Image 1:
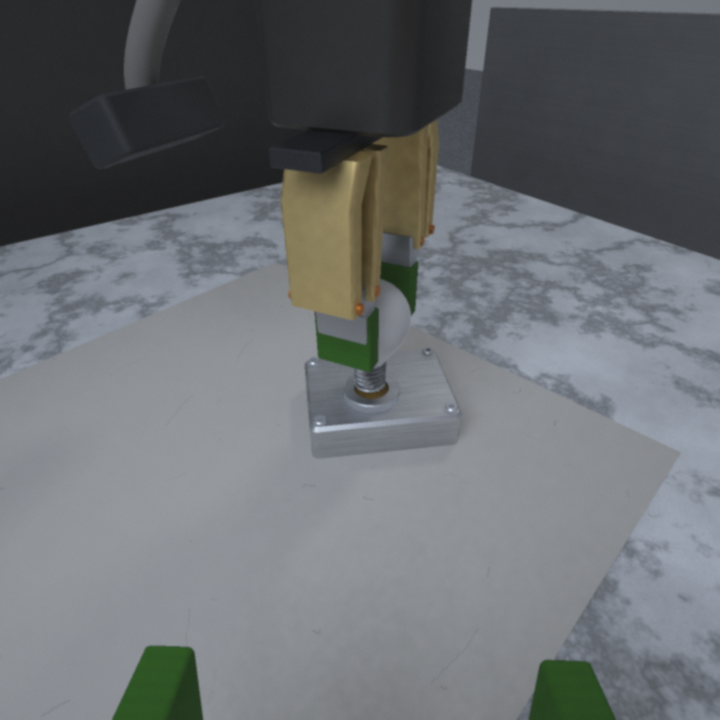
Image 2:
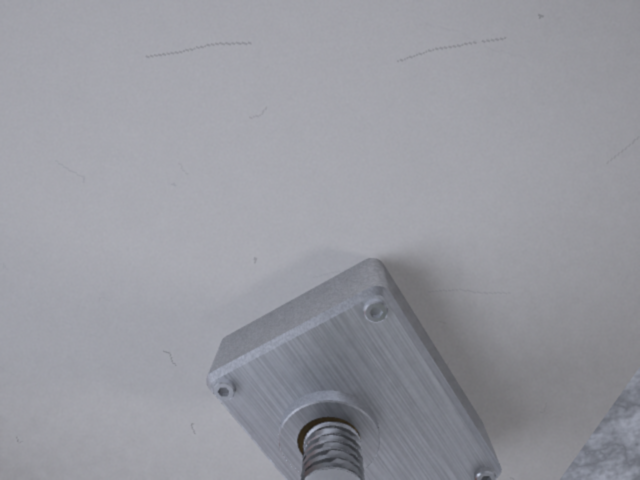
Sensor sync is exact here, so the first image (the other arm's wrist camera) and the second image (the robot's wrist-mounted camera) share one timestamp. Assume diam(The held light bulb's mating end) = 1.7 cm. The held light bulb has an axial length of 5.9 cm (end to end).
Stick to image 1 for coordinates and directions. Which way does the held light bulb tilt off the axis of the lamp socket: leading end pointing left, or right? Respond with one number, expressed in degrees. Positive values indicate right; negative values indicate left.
0

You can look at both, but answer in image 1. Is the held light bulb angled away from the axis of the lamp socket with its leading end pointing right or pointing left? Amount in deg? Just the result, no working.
0°

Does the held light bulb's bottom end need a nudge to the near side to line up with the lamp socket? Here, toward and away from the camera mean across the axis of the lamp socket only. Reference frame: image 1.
yes

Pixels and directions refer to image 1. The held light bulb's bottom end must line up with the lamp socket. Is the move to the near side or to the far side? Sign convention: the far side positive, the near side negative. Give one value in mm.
-2
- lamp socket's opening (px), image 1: (371,387)
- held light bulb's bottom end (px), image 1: (369,382)
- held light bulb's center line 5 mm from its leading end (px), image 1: (369,375)
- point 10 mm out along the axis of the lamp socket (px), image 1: (371,372)
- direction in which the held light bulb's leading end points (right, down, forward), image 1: [0.02, 0.79, 0.61]
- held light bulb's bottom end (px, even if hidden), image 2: (332,443)
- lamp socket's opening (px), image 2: (329,442)
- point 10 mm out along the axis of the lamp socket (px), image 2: (328,470)
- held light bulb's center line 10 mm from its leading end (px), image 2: (332,472)
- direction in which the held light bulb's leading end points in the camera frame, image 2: [0.03, -0.35, 0.93]
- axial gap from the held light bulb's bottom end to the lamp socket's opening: 2 mm
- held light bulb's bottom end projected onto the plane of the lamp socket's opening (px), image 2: (332,438)
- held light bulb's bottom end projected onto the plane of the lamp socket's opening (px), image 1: (369,385)
